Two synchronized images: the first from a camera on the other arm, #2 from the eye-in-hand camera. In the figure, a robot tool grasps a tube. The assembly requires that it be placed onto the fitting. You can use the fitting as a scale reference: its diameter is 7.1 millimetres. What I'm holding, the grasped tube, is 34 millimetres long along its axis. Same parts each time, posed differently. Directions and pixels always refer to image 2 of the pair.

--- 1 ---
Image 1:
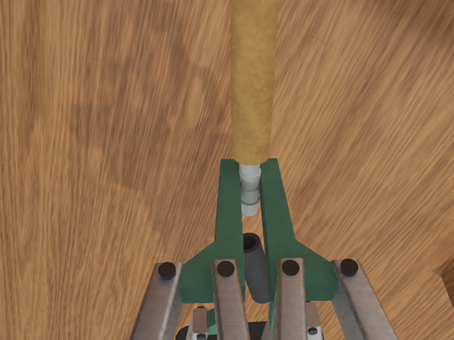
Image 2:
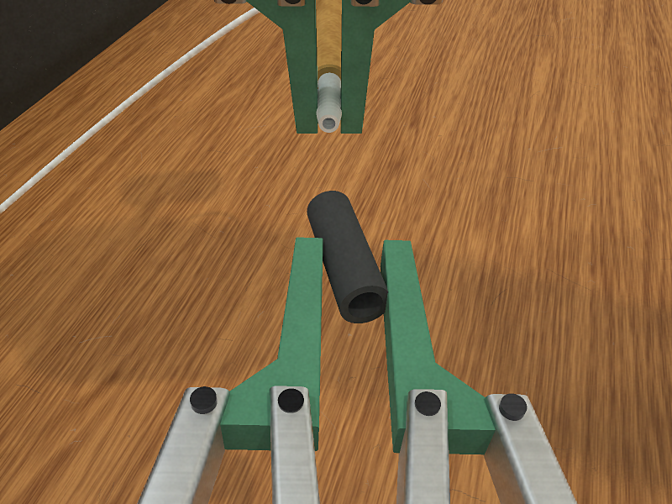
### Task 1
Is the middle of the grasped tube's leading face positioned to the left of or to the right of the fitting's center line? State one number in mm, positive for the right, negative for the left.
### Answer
0
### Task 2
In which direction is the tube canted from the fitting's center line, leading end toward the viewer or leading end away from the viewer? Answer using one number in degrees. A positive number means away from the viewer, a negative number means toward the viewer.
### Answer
0
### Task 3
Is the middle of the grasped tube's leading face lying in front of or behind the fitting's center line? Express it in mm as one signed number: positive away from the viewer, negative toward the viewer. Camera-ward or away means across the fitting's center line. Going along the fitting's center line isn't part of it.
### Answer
+9
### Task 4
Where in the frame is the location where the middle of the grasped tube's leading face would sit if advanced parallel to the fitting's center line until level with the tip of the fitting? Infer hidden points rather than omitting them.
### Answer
[329, 152]
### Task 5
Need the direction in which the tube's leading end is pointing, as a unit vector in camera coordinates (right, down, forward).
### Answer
[-0.24, -0.65, 0.72]

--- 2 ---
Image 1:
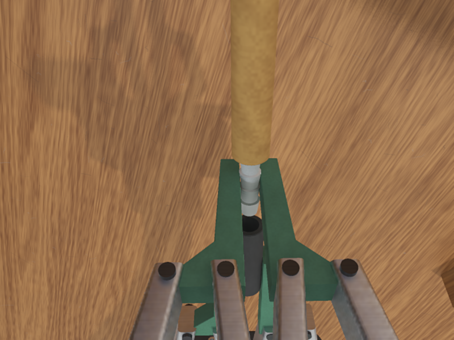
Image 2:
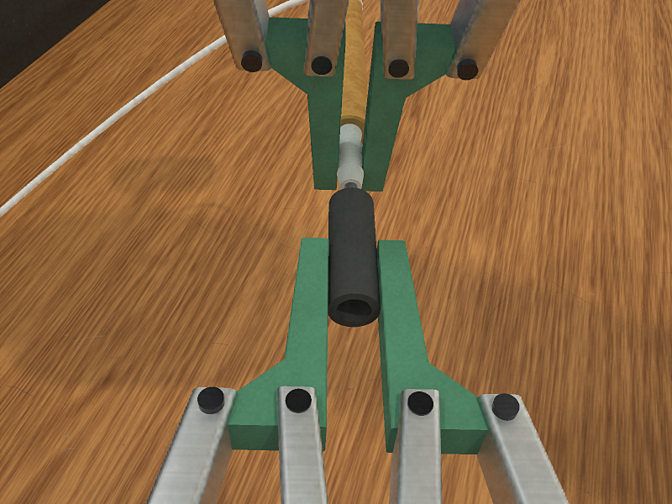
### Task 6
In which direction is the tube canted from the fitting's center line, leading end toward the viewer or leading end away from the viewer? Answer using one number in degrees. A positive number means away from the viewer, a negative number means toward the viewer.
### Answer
0
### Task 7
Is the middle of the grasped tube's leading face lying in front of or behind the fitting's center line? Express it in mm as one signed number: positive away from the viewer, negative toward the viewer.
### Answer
0
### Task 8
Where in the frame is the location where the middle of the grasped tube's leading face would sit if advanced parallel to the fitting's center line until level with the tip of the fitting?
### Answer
[350, 187]
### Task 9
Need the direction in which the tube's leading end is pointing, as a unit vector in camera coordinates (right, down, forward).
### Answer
[0.00, -0.71, 0.70]

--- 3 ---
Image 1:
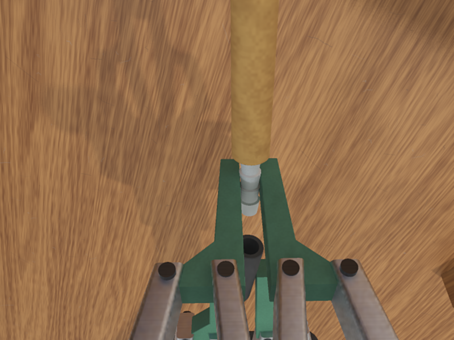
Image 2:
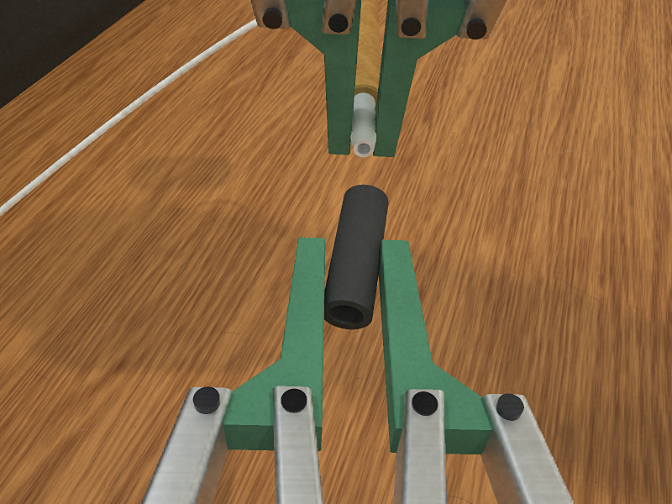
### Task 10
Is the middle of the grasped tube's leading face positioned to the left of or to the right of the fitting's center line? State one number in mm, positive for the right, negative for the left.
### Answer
0
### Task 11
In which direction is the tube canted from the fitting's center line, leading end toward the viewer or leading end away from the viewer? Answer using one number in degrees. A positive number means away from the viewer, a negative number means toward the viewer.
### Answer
-8
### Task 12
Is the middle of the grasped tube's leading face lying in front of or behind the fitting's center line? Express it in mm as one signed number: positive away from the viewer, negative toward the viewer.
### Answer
+2
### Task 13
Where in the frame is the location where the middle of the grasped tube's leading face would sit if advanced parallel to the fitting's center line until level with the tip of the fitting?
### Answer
[365, 153]
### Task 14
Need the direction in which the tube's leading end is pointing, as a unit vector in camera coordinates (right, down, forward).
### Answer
[0.15, -0.77, 0.61]

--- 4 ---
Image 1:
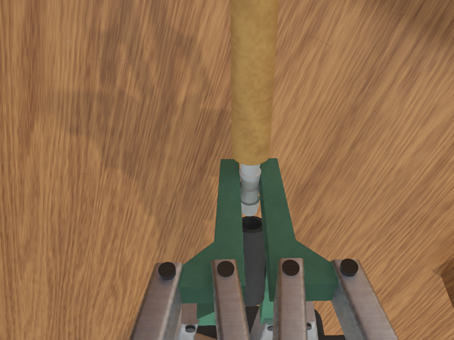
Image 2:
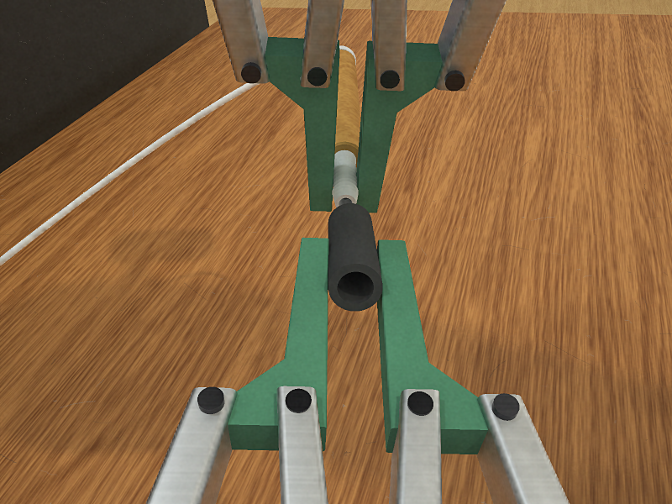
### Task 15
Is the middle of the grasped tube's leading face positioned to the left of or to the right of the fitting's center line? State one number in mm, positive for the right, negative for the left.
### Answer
+1
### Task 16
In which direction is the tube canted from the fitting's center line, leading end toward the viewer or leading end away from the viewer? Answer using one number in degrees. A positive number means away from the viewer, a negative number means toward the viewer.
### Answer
+11
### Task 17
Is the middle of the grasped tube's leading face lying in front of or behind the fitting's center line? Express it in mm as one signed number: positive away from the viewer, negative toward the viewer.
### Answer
+1
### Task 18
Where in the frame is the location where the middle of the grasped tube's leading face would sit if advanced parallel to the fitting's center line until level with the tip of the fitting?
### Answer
[349, 207]
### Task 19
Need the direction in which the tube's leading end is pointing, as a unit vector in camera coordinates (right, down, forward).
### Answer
[-0.01, -0.43, 0.90]

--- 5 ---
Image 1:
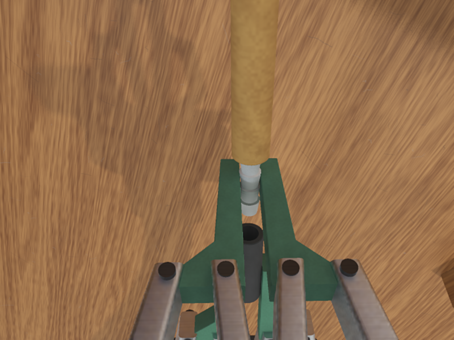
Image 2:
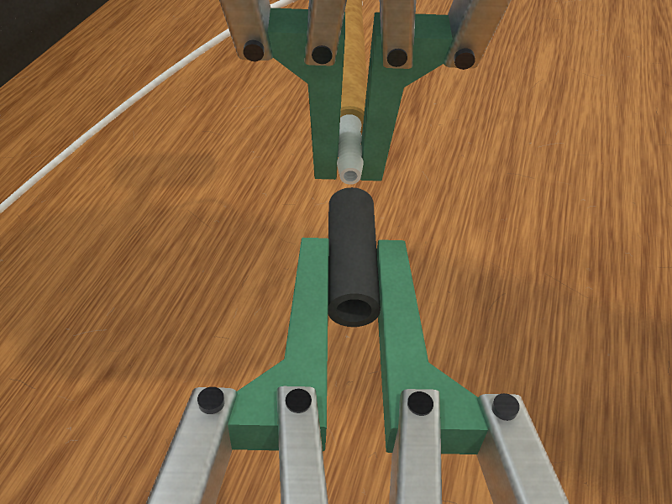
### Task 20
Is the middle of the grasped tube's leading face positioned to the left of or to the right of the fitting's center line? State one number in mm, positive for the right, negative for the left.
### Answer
0
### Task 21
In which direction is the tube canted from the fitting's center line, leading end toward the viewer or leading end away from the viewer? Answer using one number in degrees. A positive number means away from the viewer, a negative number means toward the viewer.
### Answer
0
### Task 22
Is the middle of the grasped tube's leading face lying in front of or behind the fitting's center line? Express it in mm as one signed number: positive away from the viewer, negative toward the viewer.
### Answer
0
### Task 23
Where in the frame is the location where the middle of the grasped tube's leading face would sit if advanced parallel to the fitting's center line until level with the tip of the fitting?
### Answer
[350, 176]
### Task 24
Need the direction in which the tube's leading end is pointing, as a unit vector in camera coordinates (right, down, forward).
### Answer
[0.00, -0.71, 0.70]
